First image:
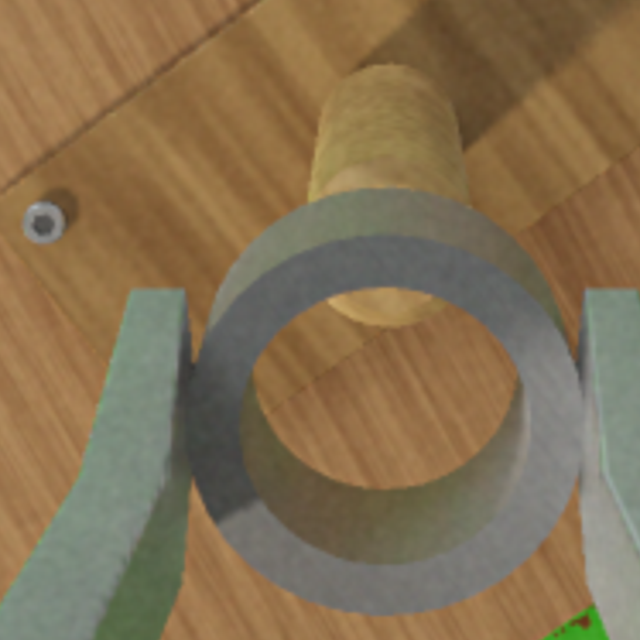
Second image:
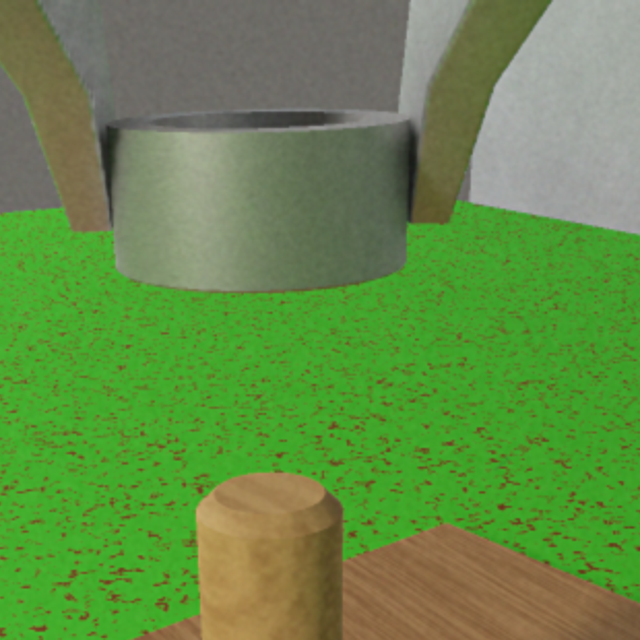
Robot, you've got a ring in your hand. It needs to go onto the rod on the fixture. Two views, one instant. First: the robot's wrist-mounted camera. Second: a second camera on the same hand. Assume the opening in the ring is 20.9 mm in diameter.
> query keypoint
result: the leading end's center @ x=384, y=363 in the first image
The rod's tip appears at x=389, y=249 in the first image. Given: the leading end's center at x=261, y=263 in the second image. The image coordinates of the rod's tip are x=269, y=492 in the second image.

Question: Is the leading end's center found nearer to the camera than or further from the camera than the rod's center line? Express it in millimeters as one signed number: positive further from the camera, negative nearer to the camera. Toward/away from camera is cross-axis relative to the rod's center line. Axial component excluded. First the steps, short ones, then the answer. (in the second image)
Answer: The second image: leading end at x=261, y=263, rod at x=269, y=492
The first image: leading end at x=384, y=363, rod at x=389, y=249
Let g be the gap along the axis, d the offset away from the second image's camera, and s the offset to the right in the second image
s ≈ -0.4 mm
In the second image it looks 22.8 mm out along the axis: 0.93 g + 0.37 d = 22.8
In the first image it looks 8.9 mm out along the axis: 0.28 g - 0.96 d + 0.02 s = 8.9
Solving: g = 25.3 mm, d = -1.9 mm
=> -1.9
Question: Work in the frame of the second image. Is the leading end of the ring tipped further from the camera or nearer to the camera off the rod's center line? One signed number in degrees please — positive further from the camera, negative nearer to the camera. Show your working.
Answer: Leading end at x=261, y=263
10 mm back along its center line: x=259, y=159
If it were straight, that would be at x=259, y=159
The difference has a component of 0.0 px further from the camera
At about 1.12 px/mm, that's 0.0 / 1.12 = 0.0 mm
Its tail end leans asin(0.0 / 10) = 0° that way
=> 0
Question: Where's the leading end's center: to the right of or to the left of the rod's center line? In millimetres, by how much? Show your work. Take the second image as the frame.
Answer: Leading end at x=261, y=263, rod at x=269, y=492
Gap along the axis ≈ 25.4 mm
Pushed straight on, it lands at x=266, y=498
Its miss has a component of 3.5 px to the left
Scale that way ≈ 9.2 px/mm
Offset = 3.5 / 9.2 = 0.4 mm
=> Left, 0.4 mm
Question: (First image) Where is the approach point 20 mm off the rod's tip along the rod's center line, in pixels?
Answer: x=389, y=318
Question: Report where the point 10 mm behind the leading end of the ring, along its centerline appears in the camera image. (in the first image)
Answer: x=384, y=409
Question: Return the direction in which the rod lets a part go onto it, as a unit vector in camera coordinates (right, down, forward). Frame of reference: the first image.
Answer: [0.00, -0.16, 0.99]
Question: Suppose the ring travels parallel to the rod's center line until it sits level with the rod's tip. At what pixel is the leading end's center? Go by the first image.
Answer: x=384, y=268
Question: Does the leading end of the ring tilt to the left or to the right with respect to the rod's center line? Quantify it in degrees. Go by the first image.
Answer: 0°
